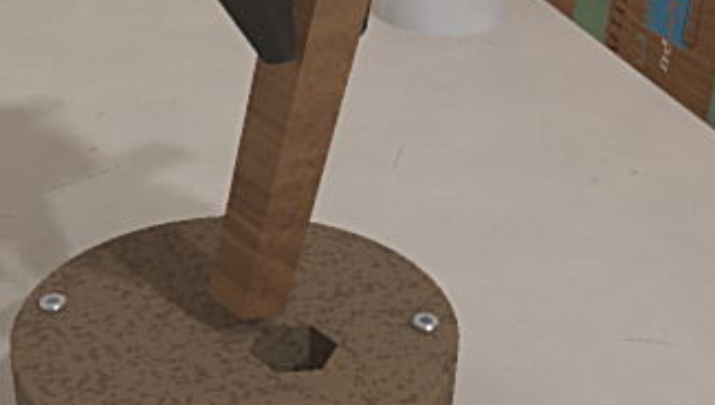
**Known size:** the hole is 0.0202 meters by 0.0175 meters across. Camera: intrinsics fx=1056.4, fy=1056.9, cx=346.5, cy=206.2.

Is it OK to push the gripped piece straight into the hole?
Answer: No. Tilt the gripped piece's upper end 10.0 deg left and 12.8 deg farther from the camera, pivoting on its tip. Roll it 12.0 deg clockwise, as seen from its upper end. Shift the gripped piece 9.6 mm right and 9.1 mm closer to the camera. Then guide it straight in.

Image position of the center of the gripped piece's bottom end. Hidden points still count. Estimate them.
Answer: [250, 292]

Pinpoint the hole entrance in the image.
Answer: [293, 347]

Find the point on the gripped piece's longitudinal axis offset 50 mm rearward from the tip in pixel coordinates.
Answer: [293, 111]

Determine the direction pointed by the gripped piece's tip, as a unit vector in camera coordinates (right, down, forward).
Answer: [-0.22, 0.75, 0.62]

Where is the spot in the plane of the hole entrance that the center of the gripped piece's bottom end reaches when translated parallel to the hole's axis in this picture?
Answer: [250, 324]

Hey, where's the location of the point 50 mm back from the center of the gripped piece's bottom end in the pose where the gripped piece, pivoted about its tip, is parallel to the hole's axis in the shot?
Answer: [250, 81]

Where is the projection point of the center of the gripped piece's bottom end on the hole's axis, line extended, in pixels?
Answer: [294, 314]

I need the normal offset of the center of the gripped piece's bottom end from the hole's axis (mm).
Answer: 13.2 mm
